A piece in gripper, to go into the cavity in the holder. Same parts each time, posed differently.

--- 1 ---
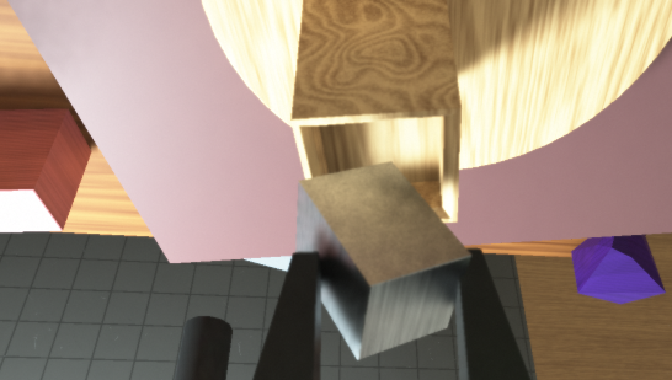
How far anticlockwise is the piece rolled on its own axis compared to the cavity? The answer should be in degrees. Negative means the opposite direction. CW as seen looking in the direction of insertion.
-14.2
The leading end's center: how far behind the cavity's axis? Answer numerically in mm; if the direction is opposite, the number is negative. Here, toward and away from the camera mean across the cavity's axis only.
2.9
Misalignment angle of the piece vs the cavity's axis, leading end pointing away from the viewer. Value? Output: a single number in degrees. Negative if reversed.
5.2
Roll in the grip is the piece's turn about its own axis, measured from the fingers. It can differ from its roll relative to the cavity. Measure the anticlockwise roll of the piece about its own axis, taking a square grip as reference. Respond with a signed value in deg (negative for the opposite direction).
-9.6
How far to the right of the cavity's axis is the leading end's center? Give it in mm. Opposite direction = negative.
-8.7
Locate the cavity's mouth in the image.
(382, 176)

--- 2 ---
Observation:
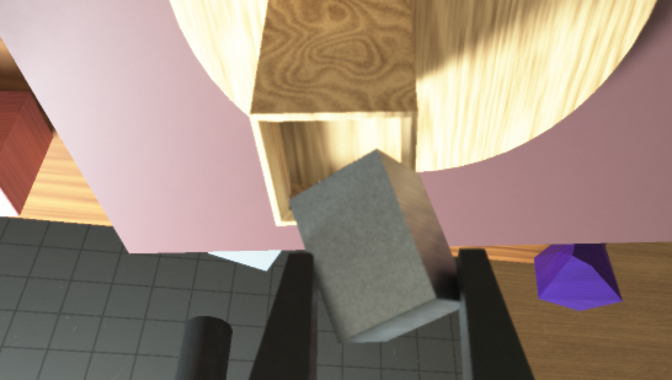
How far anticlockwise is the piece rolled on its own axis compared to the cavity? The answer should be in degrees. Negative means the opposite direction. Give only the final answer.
30.3
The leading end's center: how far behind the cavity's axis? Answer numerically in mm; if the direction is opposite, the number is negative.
-5.4
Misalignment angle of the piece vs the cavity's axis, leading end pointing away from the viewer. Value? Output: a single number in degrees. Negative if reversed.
-19.3
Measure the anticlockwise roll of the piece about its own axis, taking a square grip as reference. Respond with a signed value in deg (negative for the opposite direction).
26.9
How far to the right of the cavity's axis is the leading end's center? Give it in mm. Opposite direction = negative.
3.6
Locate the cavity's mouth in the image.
(340, 174)

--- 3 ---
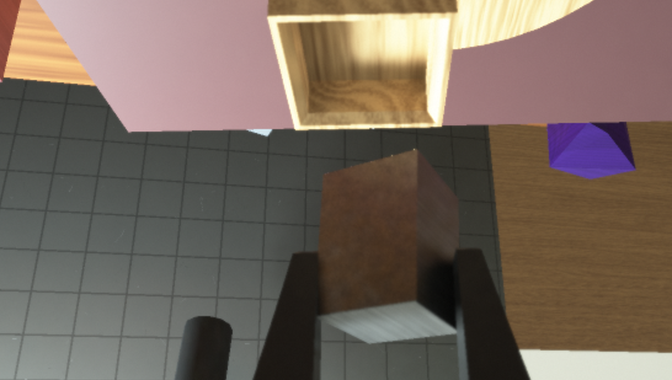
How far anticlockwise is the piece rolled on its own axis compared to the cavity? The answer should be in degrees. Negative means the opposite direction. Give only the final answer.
27.6
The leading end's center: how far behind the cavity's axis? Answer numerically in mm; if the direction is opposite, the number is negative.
10.9
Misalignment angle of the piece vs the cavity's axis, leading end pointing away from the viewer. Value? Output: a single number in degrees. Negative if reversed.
0.4
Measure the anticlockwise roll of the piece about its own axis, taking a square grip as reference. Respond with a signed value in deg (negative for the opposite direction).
27.6
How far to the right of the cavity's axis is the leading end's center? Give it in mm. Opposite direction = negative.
5.0
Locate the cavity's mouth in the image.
(366, 78)

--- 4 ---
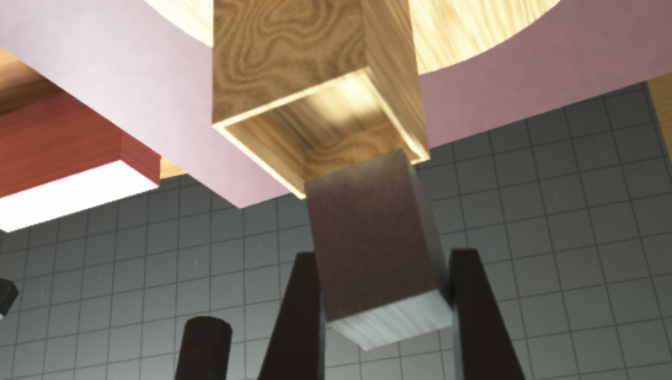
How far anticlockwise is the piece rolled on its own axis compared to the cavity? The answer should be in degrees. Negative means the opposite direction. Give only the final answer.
-5.2
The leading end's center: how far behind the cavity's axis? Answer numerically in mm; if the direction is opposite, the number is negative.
3.8
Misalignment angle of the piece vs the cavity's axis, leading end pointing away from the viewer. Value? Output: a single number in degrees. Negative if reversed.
2.5
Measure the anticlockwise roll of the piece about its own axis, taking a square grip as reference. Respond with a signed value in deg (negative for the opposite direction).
18.0
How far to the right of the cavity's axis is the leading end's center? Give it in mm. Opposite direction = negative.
7.6
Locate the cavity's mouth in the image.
(329, 143)

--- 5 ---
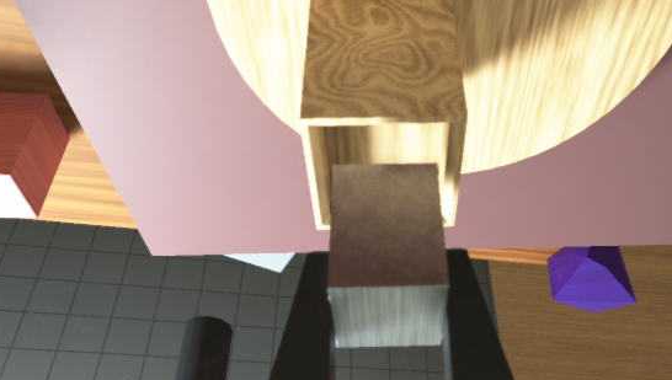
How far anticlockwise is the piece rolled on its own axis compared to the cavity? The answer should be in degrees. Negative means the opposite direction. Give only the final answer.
0.0
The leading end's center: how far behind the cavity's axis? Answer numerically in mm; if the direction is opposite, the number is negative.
0.0
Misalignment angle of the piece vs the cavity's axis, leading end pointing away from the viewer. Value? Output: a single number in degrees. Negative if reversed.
0.0
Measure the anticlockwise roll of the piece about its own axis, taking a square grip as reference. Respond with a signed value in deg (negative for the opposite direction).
0.0
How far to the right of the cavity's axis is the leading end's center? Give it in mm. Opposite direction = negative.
0.0
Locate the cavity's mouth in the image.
(384, 178)

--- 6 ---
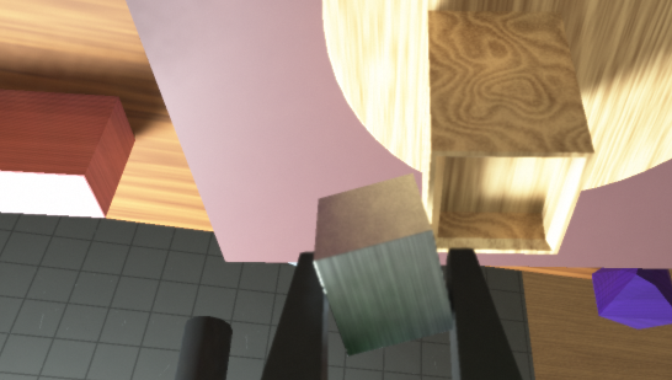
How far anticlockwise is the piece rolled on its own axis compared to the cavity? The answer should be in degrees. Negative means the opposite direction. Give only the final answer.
13.4
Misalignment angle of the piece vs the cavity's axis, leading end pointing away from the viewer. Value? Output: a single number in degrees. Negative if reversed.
25.7
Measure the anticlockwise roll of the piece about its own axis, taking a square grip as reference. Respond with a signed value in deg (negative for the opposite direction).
13.5
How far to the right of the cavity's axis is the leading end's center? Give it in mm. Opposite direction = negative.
-27.4
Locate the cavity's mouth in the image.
(500, 207)

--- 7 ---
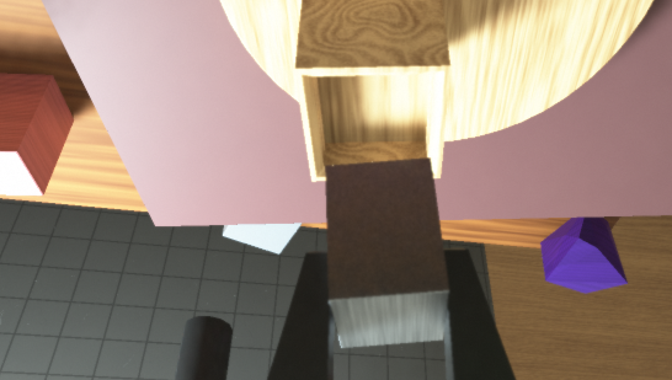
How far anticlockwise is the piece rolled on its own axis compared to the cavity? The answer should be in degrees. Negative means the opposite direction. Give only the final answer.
1.9
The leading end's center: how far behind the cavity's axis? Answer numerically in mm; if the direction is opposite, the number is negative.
-2.0
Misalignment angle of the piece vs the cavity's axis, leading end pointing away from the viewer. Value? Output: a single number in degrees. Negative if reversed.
-5.7
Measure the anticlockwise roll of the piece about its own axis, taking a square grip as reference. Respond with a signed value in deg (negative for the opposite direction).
1.8
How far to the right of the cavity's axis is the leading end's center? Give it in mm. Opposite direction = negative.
1.0
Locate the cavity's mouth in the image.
(374, 129)

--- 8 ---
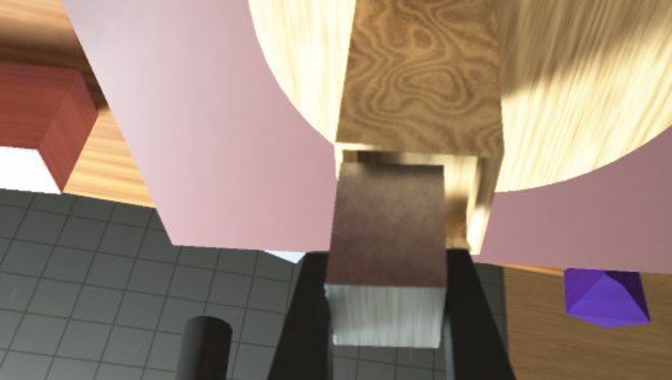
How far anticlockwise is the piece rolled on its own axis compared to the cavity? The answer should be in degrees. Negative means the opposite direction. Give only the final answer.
1.8
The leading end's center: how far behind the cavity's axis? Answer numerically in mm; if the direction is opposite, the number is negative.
-2.6
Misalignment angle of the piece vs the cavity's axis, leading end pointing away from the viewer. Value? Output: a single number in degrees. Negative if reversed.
1.2
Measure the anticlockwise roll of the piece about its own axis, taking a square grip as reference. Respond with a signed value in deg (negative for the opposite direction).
0.0
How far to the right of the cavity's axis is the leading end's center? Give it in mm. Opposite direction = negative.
-4.9
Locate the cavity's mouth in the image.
(414, 204)
